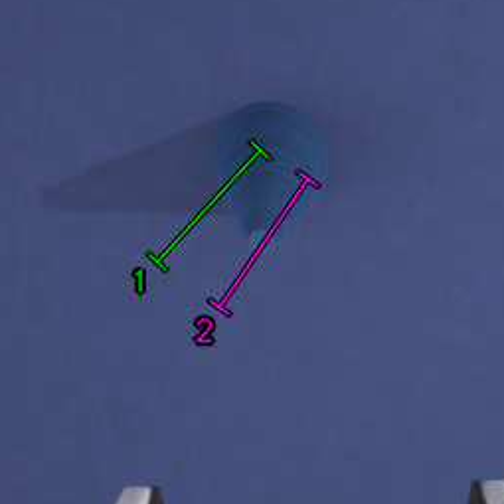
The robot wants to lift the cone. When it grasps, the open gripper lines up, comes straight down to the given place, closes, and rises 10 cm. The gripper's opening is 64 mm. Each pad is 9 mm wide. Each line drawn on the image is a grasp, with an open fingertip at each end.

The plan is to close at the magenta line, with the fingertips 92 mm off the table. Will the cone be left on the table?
No.
